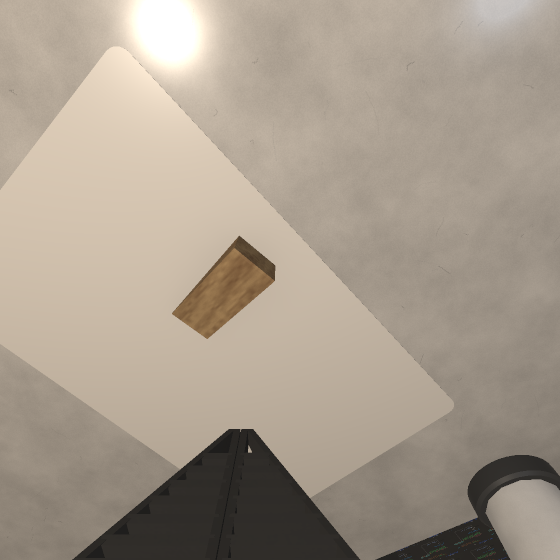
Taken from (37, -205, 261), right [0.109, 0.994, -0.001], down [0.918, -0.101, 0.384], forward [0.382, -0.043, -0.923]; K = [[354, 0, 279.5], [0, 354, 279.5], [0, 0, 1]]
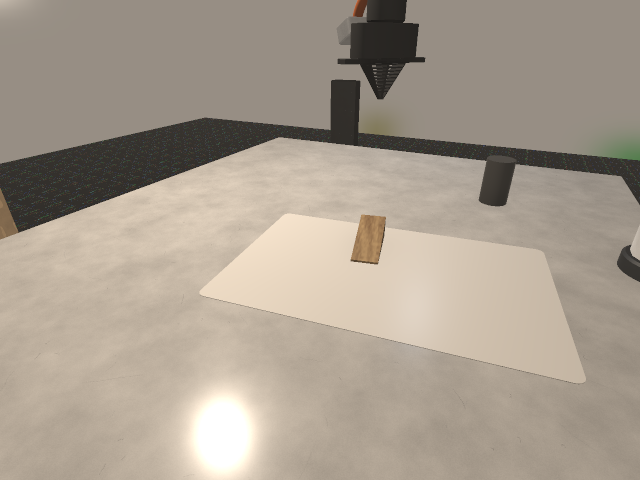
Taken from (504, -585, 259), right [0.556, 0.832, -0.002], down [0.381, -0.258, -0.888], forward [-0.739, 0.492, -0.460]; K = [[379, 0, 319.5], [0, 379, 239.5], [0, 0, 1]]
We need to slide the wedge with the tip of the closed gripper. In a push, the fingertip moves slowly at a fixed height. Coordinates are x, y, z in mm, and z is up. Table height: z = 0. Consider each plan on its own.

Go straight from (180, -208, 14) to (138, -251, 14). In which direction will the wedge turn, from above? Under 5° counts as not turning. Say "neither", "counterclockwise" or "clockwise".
counterclockwise

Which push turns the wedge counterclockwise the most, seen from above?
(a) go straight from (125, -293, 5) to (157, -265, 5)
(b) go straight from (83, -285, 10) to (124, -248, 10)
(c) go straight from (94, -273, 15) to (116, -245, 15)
(a)

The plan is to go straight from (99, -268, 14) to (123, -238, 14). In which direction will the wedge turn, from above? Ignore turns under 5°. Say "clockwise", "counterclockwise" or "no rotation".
clockwise

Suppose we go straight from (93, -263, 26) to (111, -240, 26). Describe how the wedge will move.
It slides, and turns clockwise by about 15° (seen from above).

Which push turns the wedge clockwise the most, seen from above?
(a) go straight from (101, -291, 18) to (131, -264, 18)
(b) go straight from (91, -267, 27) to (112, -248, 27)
(b)
